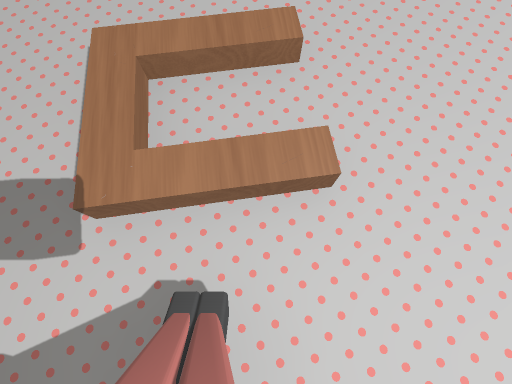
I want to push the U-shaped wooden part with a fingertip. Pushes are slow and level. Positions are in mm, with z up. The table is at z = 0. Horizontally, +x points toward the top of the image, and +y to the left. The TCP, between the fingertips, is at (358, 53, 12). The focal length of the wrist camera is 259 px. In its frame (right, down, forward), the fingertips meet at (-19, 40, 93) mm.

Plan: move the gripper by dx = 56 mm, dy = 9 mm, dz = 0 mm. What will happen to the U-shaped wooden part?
It slides along with almost no turn.

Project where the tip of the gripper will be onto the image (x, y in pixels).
(191, 161)

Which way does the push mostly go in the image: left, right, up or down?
up

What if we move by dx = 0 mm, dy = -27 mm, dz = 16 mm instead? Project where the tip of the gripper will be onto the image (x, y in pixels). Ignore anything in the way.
(280, 305)
